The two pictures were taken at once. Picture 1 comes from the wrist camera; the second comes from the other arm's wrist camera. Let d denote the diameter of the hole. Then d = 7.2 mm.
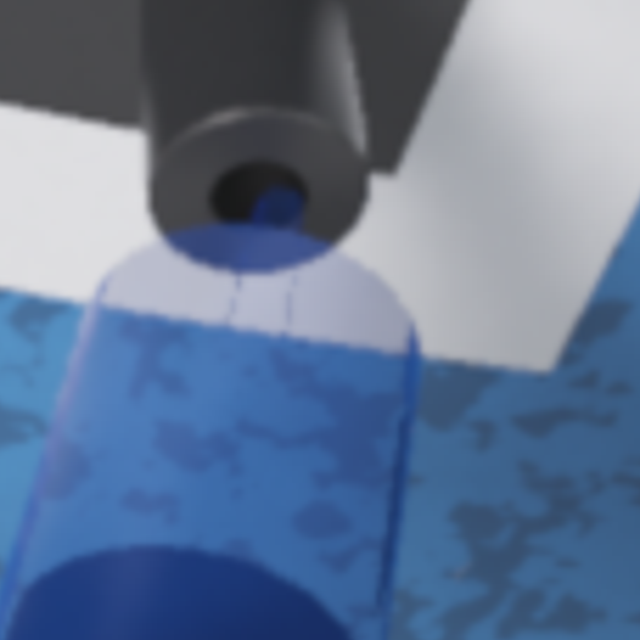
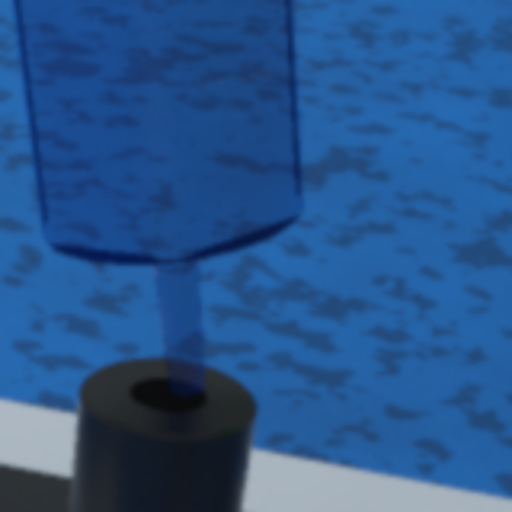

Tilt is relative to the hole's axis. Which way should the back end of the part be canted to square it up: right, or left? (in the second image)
It should be canted right.
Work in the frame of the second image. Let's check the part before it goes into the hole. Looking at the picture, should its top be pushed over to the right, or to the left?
Right
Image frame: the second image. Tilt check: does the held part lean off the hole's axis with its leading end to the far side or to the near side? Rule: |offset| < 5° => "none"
none
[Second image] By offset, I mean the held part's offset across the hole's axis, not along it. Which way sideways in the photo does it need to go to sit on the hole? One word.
left
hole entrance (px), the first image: (258, 197)
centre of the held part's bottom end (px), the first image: (281, 205)
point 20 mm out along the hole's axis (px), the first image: (276, 396)
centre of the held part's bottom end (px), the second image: (187, 387)
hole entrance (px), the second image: (168, 394)
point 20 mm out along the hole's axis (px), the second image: (193, 181)
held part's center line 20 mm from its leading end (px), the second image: (167, 170)
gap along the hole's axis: 1 mm
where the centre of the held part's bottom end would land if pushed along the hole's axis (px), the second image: (186, 396)
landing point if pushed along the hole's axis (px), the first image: (281, 196)
